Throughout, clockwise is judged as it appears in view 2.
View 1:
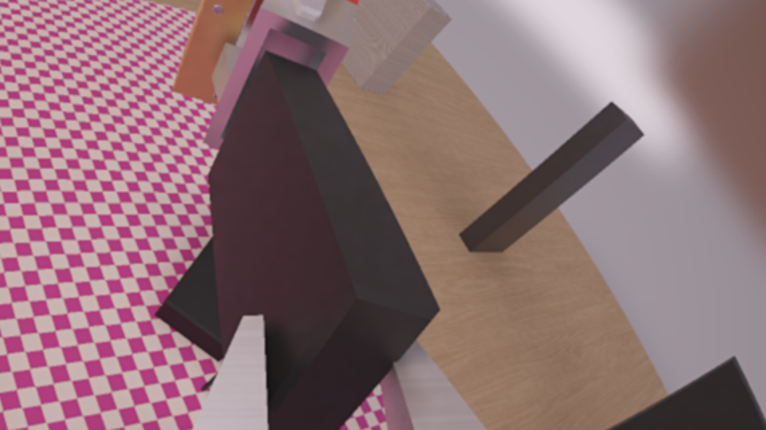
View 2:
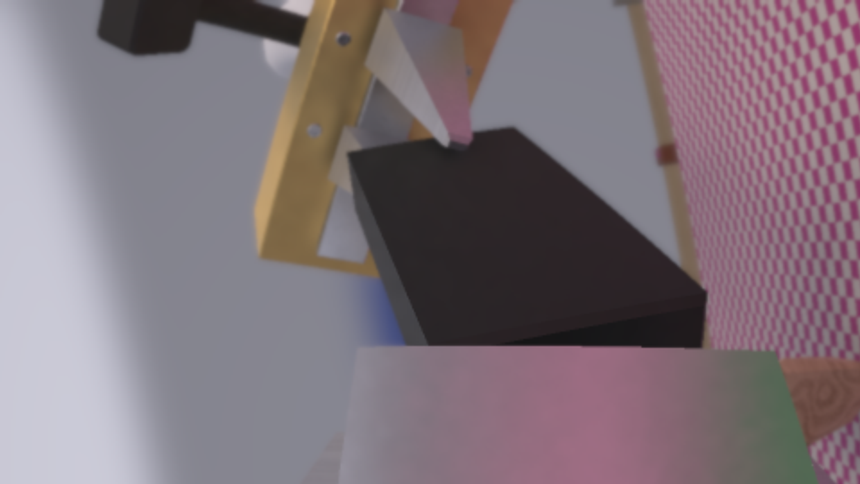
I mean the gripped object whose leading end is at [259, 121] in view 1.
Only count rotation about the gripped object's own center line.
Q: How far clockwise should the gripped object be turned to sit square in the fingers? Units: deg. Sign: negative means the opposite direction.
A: 24

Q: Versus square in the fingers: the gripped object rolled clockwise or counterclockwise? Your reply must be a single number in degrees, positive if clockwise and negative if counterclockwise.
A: -24
